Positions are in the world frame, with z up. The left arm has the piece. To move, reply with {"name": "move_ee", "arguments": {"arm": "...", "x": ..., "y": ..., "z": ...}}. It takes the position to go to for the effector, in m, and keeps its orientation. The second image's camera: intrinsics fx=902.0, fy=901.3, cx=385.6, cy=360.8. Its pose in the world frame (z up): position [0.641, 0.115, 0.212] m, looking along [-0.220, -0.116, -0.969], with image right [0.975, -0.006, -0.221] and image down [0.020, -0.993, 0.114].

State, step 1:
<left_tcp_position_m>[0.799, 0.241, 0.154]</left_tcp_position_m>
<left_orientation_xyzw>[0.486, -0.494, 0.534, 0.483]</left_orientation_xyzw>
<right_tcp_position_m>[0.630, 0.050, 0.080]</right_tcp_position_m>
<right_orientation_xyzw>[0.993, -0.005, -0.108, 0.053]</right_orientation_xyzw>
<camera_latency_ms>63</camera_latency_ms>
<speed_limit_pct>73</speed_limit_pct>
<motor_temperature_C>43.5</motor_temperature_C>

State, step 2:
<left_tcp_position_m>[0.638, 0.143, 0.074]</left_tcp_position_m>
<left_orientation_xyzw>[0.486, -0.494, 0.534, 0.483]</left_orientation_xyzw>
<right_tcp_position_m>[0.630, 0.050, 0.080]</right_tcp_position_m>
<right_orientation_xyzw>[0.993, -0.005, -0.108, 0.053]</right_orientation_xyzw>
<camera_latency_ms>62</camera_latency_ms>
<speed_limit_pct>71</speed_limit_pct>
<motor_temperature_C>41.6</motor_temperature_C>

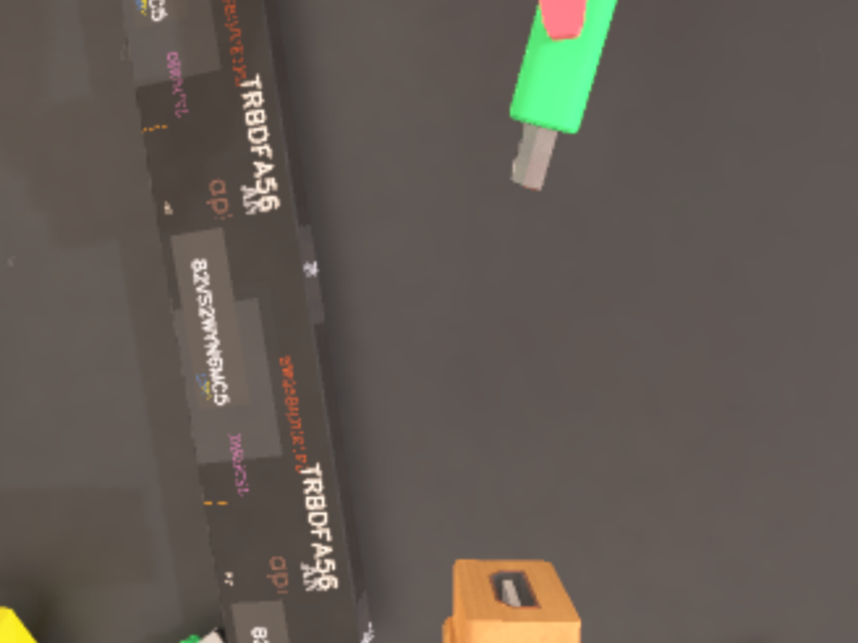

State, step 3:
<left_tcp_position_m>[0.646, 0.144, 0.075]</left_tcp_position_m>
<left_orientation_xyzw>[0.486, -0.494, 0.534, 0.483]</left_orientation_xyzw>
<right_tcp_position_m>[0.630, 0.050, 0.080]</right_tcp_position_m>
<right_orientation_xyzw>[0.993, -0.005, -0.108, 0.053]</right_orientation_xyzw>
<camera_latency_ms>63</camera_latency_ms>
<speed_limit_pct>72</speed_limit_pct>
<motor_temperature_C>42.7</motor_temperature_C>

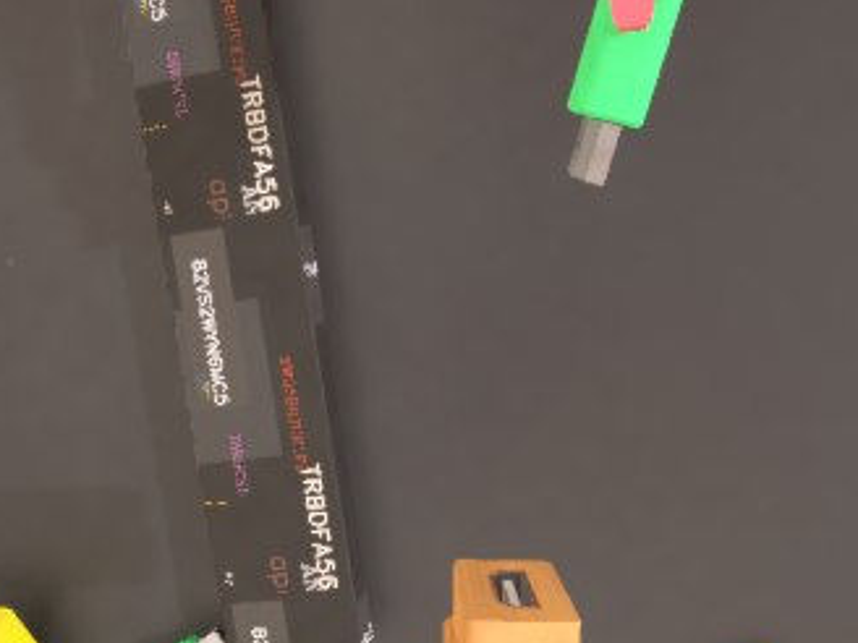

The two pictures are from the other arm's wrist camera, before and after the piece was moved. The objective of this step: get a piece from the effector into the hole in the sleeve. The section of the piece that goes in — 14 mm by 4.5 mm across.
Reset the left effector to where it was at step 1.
{"name": "move_ee", "arguments": {"arm": "left", "x": 0.799, "y": 0.241, "z": 0.154}}
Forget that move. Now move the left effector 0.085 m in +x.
{"name": "move_ee", "arguments": {"arm": "left", "x": 0.731, "y": 0.144, "z": 0.075}}
